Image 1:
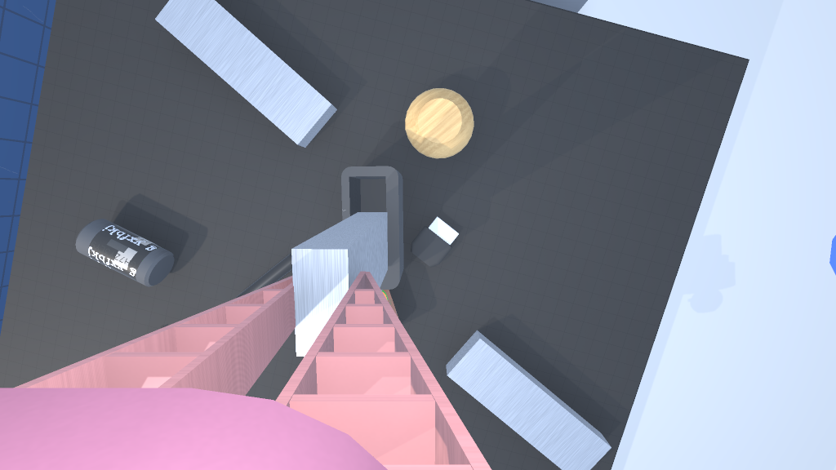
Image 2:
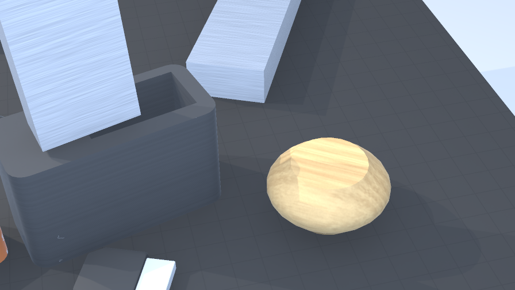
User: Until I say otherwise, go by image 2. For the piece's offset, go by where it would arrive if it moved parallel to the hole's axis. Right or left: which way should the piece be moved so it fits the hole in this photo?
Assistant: right
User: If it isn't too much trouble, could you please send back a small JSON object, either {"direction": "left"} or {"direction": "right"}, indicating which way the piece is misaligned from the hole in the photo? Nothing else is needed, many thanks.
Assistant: {"direction": "left"}
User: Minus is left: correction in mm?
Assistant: 20.0 mm
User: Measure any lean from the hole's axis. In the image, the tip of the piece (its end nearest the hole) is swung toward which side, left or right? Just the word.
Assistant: right
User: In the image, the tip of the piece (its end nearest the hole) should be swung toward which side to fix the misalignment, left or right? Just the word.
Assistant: left
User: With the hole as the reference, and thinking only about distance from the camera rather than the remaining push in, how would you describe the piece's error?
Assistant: Closer to the camera than the target
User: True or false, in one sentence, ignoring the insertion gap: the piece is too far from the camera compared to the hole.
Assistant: False, it is not too far from the camera.
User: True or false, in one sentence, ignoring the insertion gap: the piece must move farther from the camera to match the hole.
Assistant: True, it must move farther from the camera.
